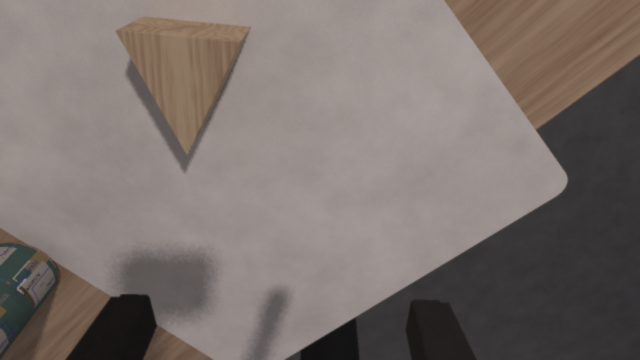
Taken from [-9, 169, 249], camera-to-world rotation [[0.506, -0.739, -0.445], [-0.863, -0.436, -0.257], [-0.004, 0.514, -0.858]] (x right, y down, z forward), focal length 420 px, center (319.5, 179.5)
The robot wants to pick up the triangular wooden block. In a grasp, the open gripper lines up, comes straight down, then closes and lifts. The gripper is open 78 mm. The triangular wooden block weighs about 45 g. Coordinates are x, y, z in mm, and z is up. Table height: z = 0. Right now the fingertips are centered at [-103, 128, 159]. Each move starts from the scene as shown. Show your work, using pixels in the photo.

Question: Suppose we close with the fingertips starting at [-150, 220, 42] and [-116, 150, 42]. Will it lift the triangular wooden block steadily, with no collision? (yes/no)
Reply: Open fingertips: [108, 134] and [253, 144]
Their height above the table: 42 mm
Way in: clear.
Between the pads: nothing. They close 4 mm short of it.
Answer: no

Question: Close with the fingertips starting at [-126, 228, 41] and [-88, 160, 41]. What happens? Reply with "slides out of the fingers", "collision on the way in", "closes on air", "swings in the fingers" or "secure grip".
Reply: Open fingertips: [106, 88] and [258, 93]
Their height above the table: 41 mm
Way in: clear.
Between the pads: nothing. They close 2 mm short of it.
Answer: closes on air
